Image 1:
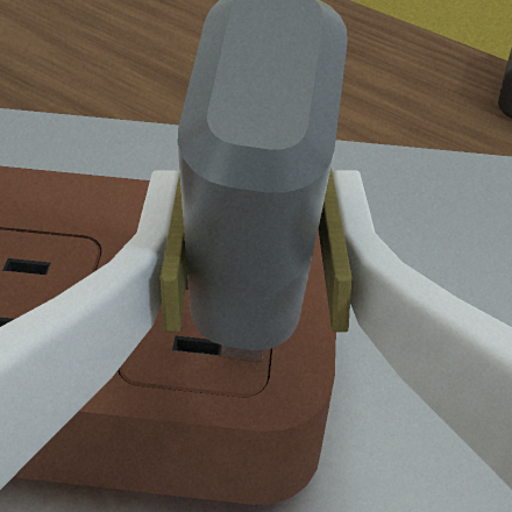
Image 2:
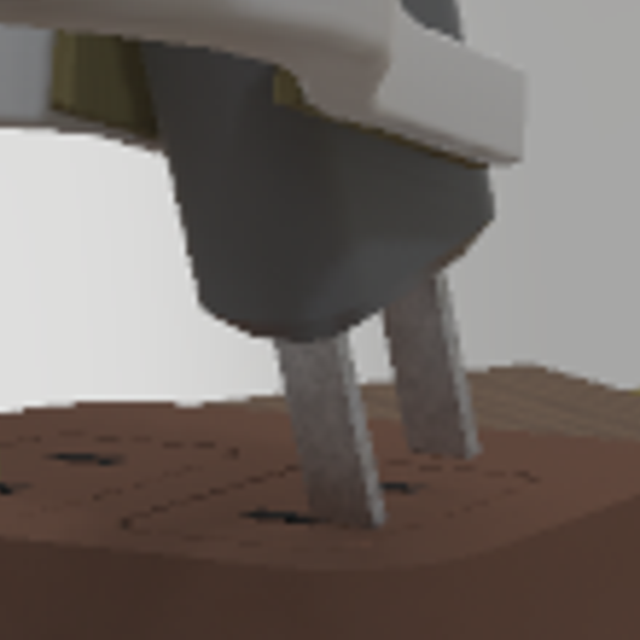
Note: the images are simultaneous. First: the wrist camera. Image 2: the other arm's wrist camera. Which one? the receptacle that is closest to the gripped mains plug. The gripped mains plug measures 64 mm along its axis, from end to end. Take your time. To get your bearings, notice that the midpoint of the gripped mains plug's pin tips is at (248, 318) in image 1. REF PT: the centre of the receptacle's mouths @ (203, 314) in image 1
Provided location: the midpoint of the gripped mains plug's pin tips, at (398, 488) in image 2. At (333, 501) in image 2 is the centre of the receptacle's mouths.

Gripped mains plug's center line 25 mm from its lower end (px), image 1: (253, 247)
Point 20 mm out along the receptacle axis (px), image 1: (203, 231)
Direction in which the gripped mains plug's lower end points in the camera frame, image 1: [-0.04, 0.54, 0.84]
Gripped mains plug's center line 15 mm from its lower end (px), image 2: (363, 319)
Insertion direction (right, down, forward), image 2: [0.02, 0.99, 0.16]
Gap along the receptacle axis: 2.0 mm
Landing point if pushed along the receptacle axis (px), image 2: (399, 512)
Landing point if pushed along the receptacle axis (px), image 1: (248, 326)
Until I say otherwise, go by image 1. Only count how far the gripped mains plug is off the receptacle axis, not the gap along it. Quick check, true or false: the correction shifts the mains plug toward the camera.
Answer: False
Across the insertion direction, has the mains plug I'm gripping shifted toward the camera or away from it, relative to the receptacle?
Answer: It has shifted toward the camera.
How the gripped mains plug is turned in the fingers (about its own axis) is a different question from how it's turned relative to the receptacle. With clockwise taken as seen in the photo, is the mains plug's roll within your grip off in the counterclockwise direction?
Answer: No
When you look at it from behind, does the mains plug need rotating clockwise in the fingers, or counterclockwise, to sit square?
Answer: counterclockwise
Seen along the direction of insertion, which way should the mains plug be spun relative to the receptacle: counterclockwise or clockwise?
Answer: It should be spun counterclockwise.
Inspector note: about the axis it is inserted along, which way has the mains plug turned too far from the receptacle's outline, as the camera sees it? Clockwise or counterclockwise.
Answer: clockwise
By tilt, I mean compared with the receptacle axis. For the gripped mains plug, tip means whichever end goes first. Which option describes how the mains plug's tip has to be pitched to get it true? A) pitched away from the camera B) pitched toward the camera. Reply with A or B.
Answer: B
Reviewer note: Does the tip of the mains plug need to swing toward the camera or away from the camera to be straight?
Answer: The tip needs to swing 15° toward the camera.
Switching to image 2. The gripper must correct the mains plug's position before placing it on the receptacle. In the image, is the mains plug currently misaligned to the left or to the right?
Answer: To the right
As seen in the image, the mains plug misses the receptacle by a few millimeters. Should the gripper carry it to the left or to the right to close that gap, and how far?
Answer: To the left, 5.2 mm
